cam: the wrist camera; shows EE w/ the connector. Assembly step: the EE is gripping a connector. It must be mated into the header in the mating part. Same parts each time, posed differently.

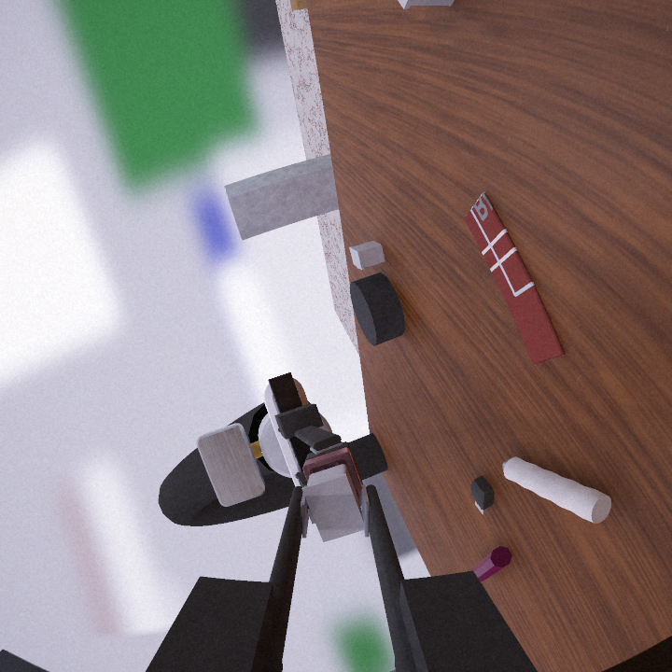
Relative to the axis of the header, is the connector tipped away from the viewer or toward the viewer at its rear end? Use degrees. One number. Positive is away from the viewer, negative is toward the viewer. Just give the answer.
0

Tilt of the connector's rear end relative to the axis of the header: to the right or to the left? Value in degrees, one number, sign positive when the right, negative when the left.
0
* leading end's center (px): (335, 491)
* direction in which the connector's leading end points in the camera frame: [0.01, 0.09, 1.00]

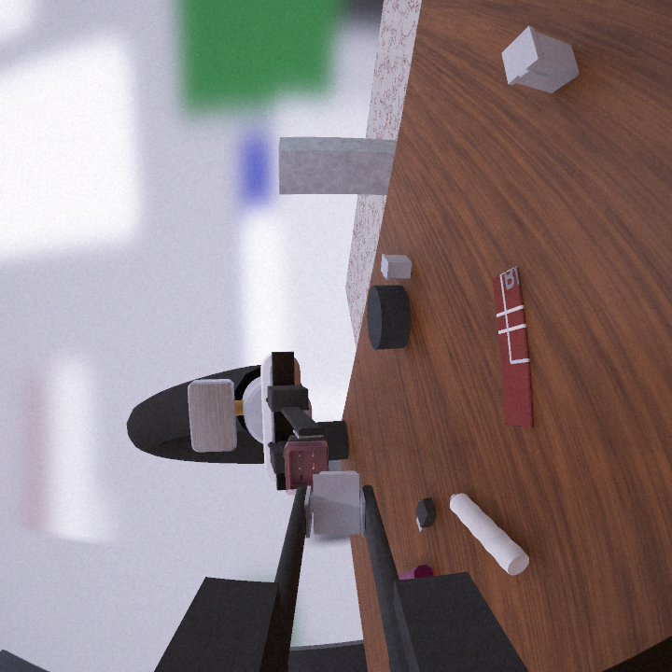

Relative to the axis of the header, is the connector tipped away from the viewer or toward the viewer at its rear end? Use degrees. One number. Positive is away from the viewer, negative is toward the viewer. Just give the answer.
-13

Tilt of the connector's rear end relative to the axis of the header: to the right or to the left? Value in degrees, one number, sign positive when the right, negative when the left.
-4
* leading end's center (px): (338, 495)
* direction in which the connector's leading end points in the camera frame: [0.04, 0.25, 0.97]

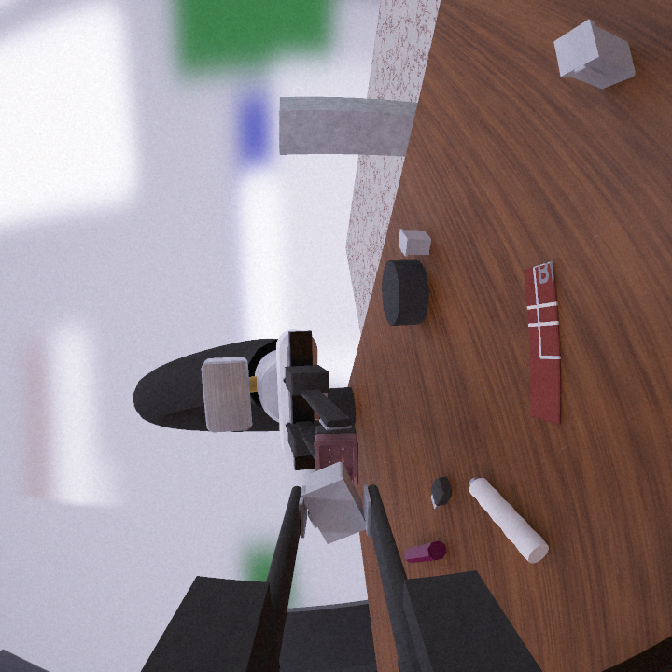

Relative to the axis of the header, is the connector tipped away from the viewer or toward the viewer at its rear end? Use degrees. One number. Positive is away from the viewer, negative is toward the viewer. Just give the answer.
-4

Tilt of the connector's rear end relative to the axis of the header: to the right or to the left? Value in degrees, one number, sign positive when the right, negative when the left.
0
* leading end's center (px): (334, 488)
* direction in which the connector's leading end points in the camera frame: [-0.01, -0.02, 1.00]
